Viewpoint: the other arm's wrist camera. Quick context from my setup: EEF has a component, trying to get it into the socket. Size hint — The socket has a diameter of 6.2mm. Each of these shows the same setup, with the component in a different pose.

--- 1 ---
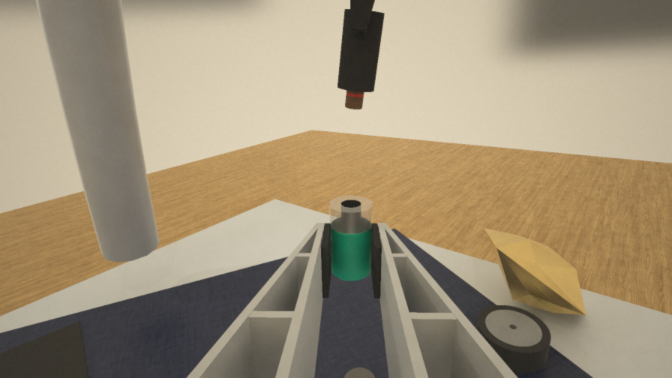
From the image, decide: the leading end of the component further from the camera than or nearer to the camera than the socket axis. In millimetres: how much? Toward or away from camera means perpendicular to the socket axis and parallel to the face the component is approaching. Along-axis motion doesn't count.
further, 17 mm
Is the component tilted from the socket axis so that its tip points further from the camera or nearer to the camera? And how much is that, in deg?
further, 3 degrees
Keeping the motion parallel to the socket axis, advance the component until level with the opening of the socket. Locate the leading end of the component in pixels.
(353, 184)
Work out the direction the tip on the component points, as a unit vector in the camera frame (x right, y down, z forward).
[-0.10, 0.90, 0.41]
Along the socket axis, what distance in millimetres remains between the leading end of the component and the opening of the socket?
27 mm

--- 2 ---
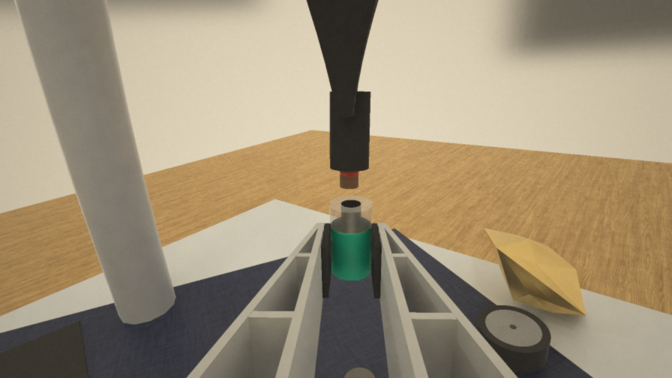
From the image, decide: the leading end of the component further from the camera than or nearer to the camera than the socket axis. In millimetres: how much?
further, 1 mm
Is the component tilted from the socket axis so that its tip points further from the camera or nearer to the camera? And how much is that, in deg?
nearer, 6 degrees
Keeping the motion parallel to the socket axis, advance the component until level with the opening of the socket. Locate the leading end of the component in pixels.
(349, 201)
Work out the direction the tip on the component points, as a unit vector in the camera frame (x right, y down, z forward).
[0.00, 0.97, 0.25]
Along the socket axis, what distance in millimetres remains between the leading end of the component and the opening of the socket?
5 mm

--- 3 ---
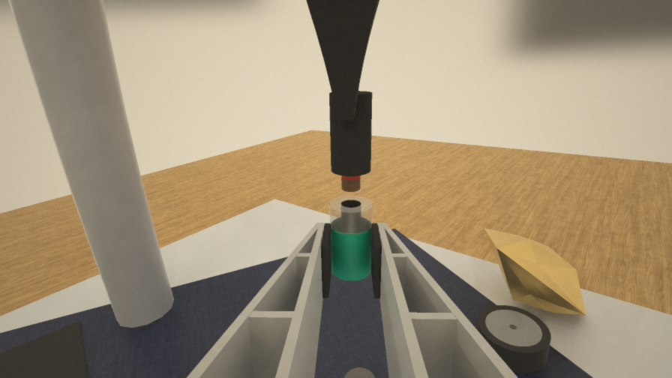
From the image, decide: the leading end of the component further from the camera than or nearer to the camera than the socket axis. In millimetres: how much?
0 mm
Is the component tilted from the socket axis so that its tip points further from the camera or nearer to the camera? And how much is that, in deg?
0 degrees
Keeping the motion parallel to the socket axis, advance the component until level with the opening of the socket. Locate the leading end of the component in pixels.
(351, 203)
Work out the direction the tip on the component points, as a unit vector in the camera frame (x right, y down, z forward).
[0.02, 0.93, 0.36]
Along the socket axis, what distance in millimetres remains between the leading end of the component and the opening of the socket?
5 mm

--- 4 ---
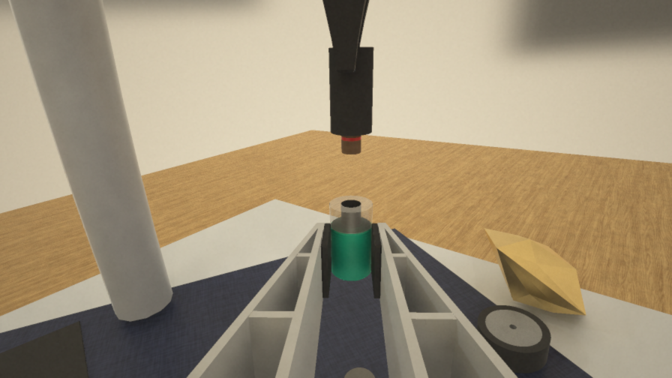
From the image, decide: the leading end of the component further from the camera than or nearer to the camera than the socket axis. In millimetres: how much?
0 mm
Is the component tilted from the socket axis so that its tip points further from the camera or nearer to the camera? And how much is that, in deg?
0 degrees
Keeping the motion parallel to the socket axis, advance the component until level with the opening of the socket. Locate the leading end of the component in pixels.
(351, 203)
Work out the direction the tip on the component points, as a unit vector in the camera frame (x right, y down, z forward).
[0.01, 0.93, 0.36]
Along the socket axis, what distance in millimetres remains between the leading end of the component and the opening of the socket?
16 mm

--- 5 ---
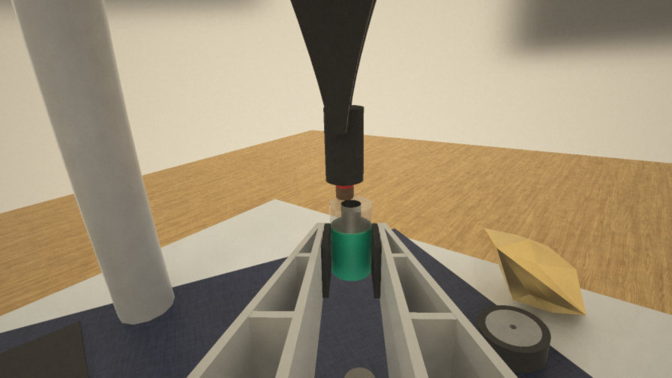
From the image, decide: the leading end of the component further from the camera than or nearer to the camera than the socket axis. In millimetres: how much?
further, 4 mm
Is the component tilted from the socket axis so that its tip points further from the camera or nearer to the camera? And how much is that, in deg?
0 degrees
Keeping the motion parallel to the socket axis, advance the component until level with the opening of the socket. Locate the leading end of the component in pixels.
(344, 198)
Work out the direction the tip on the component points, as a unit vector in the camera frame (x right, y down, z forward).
[0.02, 0.93, 0.36]
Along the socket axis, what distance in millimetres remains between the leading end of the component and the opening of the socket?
0 mm

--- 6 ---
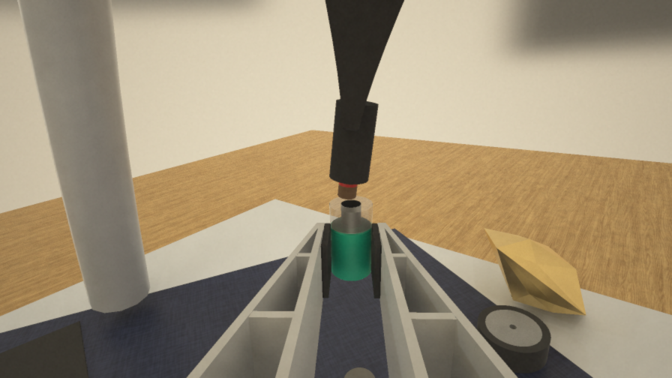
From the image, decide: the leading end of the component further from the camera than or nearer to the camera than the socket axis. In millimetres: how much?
0 mm
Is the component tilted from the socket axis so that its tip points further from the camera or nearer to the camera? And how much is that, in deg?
0 degrees
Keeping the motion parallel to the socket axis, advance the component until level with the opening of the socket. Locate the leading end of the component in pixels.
(346, 203)
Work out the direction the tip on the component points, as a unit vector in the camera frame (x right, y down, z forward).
[-0.09, 0.93, 0.36]
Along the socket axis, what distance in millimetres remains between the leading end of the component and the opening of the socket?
2 mm

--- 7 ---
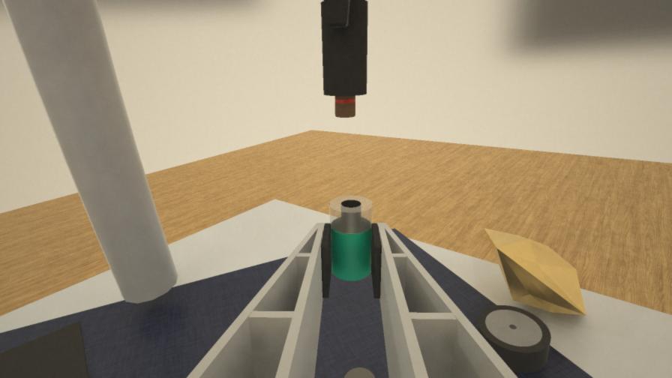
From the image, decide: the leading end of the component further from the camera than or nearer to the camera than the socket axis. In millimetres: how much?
0 mm
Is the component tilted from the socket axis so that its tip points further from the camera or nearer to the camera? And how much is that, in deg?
0 degrees
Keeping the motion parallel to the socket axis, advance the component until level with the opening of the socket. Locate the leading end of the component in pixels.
(346, 204)
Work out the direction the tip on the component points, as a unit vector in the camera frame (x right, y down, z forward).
[0.02, 0.93, 0.36]
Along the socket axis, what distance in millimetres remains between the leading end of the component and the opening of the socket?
27 mm
